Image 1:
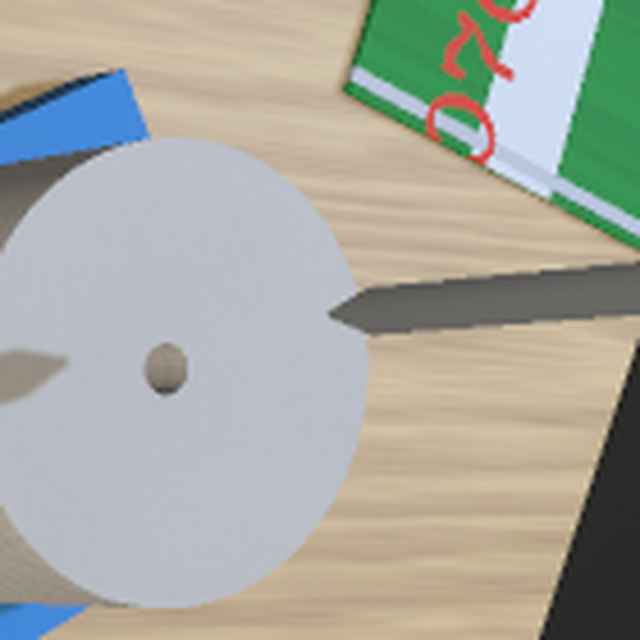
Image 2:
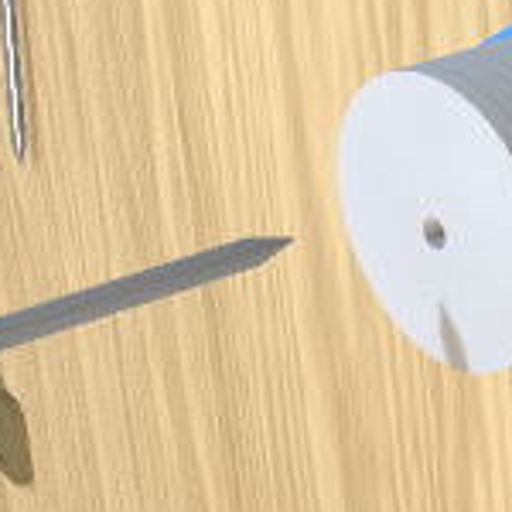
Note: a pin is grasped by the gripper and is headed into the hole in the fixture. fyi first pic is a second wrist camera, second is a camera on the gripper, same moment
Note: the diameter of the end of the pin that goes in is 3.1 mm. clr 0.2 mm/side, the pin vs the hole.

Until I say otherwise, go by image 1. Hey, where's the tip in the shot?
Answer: [330, 314]

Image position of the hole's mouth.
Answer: [166, 369]

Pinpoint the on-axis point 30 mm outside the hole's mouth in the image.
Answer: [446, 350]

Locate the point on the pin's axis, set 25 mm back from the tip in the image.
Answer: [586, 292]

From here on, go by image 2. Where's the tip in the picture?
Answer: [292, 238]

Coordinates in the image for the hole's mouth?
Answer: [434, 233]

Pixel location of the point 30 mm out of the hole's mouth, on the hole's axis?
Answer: [174, 320]

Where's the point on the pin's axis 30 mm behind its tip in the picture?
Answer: [20, 327]

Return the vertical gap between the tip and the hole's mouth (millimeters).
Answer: 14 mm

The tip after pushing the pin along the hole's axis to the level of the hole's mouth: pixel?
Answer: [411, 200]

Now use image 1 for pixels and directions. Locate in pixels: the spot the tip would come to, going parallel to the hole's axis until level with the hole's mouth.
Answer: [205, 325]

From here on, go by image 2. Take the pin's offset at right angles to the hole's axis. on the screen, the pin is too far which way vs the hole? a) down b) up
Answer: b

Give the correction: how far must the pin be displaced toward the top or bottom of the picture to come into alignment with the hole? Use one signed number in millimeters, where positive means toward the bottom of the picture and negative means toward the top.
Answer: +4 mm

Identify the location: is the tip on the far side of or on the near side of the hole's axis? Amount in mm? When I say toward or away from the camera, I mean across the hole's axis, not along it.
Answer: far side, 2 mm

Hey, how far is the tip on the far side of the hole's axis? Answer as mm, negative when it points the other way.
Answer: 2

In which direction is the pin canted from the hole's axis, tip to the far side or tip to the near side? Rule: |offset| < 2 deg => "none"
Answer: none
